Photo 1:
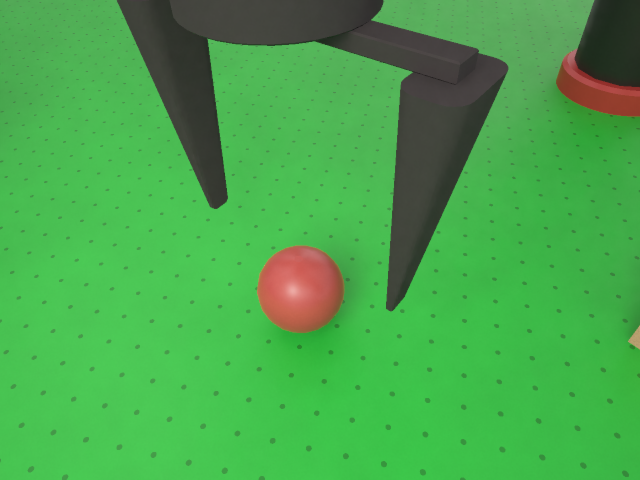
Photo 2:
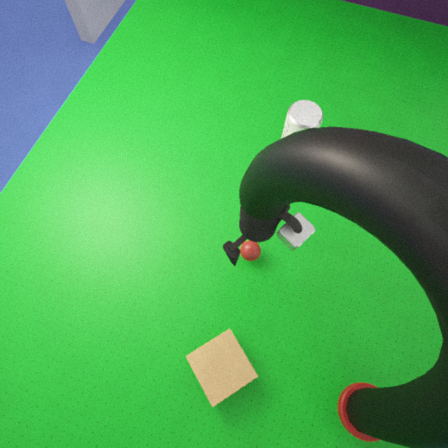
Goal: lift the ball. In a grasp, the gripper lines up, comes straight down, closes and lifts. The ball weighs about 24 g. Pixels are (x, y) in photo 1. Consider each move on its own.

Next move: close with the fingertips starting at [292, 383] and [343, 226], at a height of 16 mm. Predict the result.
It's held firmly, and lifts cleanly.

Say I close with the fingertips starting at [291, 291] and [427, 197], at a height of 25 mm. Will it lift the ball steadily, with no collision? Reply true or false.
false

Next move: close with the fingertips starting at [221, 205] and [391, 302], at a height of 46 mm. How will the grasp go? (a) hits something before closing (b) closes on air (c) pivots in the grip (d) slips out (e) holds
b

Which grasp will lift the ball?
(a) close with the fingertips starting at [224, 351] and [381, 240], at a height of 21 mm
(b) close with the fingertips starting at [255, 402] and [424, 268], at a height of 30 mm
(a)

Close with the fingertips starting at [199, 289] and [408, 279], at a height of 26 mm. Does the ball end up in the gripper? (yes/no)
yes
